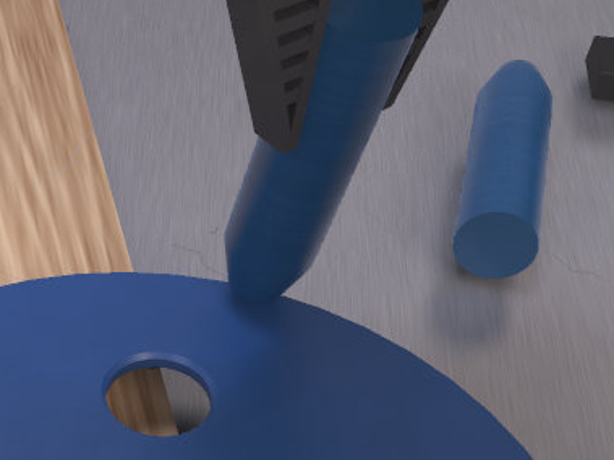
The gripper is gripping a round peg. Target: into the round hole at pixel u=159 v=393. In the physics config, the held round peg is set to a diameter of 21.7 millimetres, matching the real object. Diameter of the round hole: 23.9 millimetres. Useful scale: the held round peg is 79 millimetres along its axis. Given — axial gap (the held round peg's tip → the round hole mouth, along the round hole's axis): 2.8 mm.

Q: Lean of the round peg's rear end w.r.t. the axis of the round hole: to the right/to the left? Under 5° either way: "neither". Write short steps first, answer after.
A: Tip at [255, 281]
50 mm back along its center line: [319, 121]
If it were straight, that would be at [291, 97]
The difference has a component of 30.6 px to the right
At about 4.87 px/mm, that's 30.6 / 4.87 = 6.3 mm
Its rear end leans asin(6.3 / 50) = 7° that way, so its tip points to the left
Answer: right

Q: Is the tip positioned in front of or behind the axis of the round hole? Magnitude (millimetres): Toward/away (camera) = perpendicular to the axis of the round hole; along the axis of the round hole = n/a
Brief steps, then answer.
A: Tip at [255, 281], round hole at [159, 393]
Gap along the axis ≈ 2.8 mm
Pushed straight in, it lands at [253, 290]
Its miss has a component of 115.4 px away from the viewer
Scale that way ≈ 3.0 px/mm
Offset = 115.4 / 3.0 = 38.5 mm
Answer: behind, 38.5 mm

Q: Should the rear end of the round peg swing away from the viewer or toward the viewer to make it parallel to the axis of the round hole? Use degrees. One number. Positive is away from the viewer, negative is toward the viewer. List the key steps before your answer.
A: If it were straight, the round peg would be seen about 49° from end-on
It's seen about 43° from end-on
Its rear end leans 49 - 43 = 6° toward the viewer, so its tip points away from the viewer
Answer: 6

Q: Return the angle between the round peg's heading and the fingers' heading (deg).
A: 10°
